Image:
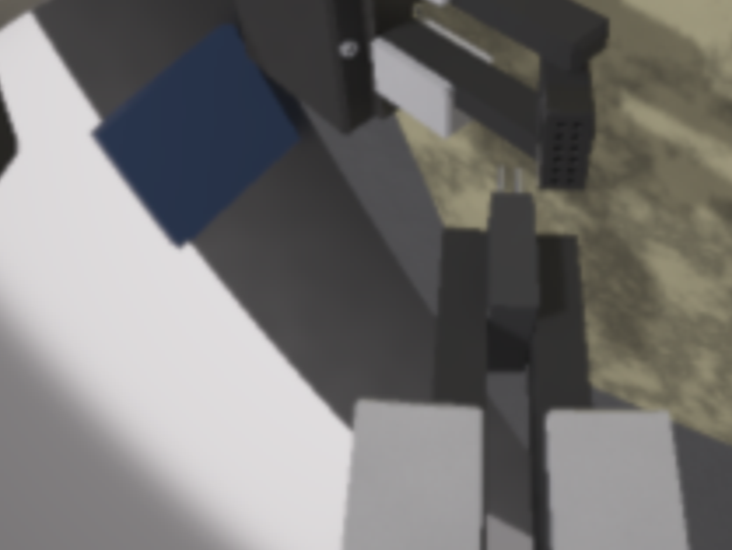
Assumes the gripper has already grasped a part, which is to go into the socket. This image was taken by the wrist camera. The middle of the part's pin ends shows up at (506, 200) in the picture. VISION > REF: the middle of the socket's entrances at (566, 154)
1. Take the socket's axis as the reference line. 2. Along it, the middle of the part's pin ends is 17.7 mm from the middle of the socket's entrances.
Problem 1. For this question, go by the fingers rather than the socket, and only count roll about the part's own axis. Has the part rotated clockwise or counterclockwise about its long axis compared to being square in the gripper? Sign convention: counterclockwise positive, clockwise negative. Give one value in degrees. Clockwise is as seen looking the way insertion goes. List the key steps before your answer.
Across its tip, its midline runs from (494, 199) to (518, 201)
Square in the fingers, that would run from (494, 199) to (518, 201)
So it's rolled about 0°
Final answer: 0

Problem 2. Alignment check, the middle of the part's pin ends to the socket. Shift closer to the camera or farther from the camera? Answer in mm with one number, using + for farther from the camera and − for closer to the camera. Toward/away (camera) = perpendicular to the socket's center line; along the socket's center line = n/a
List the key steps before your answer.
Tip at (506, 200), socket at (566, 154)
Gap along the axis ≈ 17.7 mm
Pushed straight in, it lands at (506, 138)
Its miss has a component of 18.7 px closer to the camera
Scale that way ≈ 3.25 px/mm
Offset = 18.7 / 3.25 = 5.8 mm
Final answer: +5.8

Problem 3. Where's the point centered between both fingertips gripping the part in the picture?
(507, 247)

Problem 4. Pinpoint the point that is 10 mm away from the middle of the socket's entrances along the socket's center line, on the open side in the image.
(568, 188)
